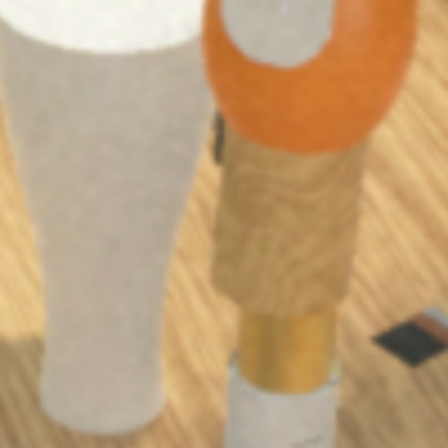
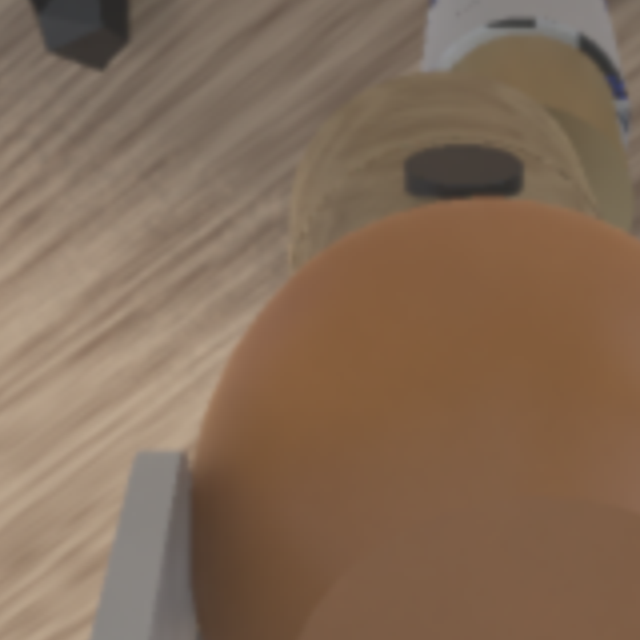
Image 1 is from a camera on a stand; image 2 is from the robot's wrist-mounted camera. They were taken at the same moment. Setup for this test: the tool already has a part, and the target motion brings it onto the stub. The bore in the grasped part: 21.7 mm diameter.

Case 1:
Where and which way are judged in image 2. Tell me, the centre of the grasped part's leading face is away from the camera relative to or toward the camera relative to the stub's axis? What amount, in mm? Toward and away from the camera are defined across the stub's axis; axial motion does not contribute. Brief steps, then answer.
Image 2: leading end at (438, 212), stub at (527, 206)
Image 1: leading end at (280, 281), stub at (291, 265)
Let g be the gap along the axis, d the offset away from image 2's camera, and s the offset to the right in image 2
s ≈ -9.0 mm
In image 2 it looks 0.1 mm out along the axis: 0.36 g + 0.93 d + 0.07 s = 0.1
In image 1 it looks -3.5 mm out along the axis: 0.83 g - 0.14 d + 0.54 s = -3.5
Solving: g = 1.7 mm, d = 0.1 mm
Answer: Away, 0.1 mm
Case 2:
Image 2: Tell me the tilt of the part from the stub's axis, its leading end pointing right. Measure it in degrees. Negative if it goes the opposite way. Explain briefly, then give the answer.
Leading end at (438, 212)
50 mm back along its center line: (483, 459)
If it were straight, that would be at (420, 452)
The difference has a component of 62.6 px right
At about 13.36 px/mm, that's 62.6 / 13.36 = 4.7 mm
Its tail end leans asin(4.7 / 50) = 5° that way, so its leading end points left
Answer: -5
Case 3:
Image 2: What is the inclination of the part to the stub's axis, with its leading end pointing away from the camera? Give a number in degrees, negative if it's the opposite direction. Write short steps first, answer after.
If it were straight, the part would be seen about 21° from end-on
It's seen about 22° from end-on
Its tail end leans 22 - 21 = 1° away from the camera, so its leading end points toward the camera
Answer: -1
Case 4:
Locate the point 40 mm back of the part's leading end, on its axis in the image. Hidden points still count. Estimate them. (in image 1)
(299, 109)
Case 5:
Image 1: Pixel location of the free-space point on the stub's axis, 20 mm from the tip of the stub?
(297, 185)
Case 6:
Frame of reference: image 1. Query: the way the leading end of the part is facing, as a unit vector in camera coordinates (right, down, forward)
[-0.07, 0.85, 0.52]
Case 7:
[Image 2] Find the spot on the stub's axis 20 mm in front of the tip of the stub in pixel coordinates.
(531, 285)
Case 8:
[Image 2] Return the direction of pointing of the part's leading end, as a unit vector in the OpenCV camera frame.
[-0.03, -0.43, 0.90]
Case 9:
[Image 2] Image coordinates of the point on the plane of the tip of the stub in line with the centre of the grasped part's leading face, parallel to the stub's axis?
(438, 207)
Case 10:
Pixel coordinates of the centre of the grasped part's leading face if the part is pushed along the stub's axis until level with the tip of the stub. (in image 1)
(279, 287)
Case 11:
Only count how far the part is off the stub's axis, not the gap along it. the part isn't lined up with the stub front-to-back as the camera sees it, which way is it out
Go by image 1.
forward, toward the camera
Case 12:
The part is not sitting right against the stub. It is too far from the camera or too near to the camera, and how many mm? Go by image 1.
Too near to the camera, by 8.7 mm.
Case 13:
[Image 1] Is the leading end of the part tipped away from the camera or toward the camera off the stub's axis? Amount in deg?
Toward, 5°
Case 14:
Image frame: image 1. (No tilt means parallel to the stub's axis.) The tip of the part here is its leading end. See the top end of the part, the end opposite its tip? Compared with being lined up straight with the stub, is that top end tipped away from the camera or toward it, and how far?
Away from the camera, 5 degrees.
